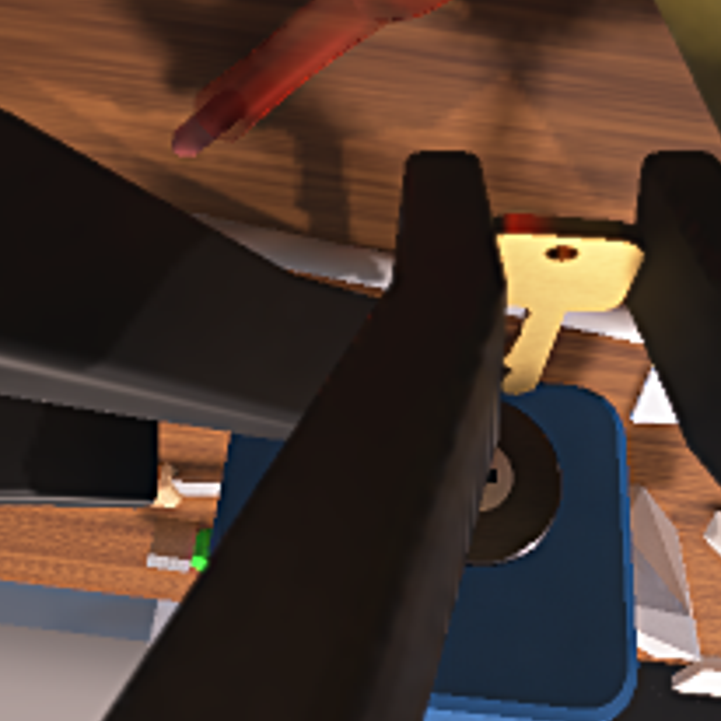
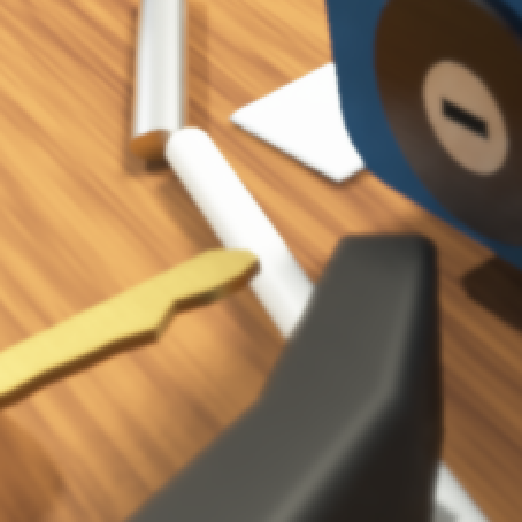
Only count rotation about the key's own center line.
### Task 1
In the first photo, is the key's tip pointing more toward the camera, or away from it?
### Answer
away

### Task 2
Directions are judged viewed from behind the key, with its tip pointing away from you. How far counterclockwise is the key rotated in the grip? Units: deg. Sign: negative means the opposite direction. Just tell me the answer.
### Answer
-4

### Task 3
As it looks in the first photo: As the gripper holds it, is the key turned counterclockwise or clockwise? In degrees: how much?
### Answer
clockwise, 4 deg
